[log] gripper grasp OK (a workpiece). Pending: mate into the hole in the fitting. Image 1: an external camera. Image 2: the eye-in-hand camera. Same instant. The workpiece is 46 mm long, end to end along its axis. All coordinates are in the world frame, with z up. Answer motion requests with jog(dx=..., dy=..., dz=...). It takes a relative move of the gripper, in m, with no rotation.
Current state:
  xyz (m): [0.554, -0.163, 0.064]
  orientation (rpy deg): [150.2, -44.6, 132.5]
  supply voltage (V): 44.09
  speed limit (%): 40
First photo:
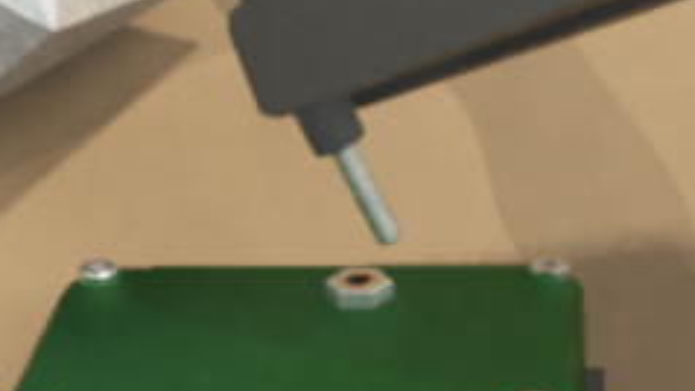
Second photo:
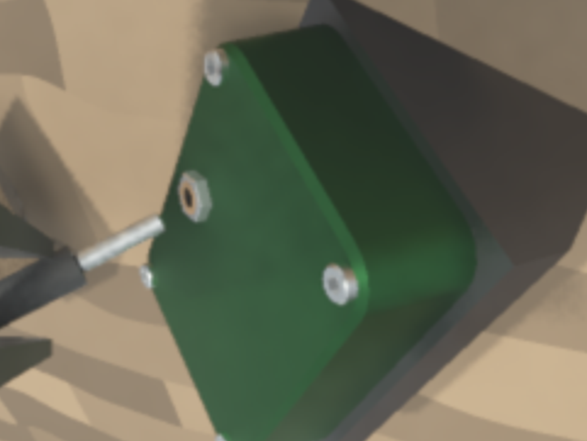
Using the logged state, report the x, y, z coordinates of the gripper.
[0.554, -0.163, 0.064]

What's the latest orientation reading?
[150.2, -44.6, 132.5]
